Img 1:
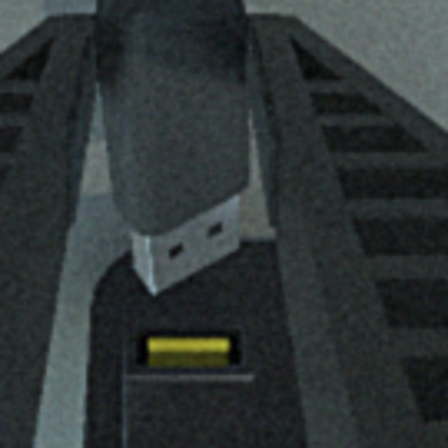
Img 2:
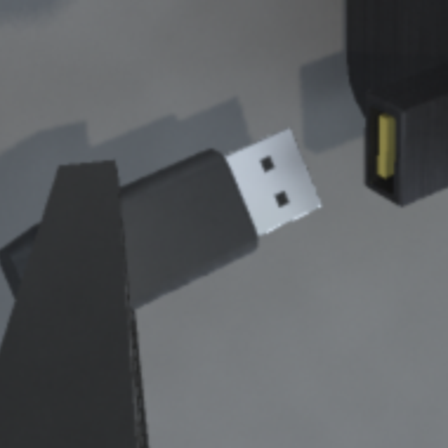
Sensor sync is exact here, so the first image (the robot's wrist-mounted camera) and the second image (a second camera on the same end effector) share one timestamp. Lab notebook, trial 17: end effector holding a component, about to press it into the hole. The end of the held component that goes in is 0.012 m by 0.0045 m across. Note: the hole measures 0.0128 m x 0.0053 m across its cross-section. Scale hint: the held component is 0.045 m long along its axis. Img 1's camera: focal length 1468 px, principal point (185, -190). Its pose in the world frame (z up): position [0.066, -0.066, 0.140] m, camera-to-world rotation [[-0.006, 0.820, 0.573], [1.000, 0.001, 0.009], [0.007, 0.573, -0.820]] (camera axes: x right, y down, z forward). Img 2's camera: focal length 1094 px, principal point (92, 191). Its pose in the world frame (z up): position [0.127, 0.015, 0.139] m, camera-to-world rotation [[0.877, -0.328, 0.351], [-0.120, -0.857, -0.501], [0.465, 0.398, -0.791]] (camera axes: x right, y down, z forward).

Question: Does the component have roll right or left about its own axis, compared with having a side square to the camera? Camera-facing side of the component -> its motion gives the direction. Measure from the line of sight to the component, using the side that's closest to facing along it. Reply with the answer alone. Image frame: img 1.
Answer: Right
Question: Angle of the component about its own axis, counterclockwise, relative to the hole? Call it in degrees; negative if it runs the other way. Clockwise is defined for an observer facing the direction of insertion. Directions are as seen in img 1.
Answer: 31
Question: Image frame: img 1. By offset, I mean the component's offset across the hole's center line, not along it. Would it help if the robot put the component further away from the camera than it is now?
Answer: No
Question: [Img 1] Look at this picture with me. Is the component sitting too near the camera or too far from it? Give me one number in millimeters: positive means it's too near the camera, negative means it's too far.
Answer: -4 mm
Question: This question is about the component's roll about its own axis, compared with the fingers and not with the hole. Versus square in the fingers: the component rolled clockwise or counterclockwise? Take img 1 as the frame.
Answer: Counterclockwise
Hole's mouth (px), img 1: (188, 346)
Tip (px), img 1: (187, 258)
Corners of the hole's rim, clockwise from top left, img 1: (136, 328), (240, 328), (242, 366), (135, 366)
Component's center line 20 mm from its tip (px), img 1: (178, 142)
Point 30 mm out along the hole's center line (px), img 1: (190, 178)
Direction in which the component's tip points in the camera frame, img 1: [0.05, 0.82, 0.58]
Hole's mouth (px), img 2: (382, 151)
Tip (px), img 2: (299, 168)
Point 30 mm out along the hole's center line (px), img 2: (206, 221)
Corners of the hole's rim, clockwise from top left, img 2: (370, 105), (395, 117), (393, 196), (369, 182)
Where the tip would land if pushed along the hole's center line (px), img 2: (364, 142)
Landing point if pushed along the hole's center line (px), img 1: (186, 320)
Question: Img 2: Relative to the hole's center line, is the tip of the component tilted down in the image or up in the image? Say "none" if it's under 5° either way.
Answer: none
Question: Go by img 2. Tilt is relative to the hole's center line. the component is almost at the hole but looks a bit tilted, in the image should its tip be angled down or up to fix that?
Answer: its tip should be angled down.
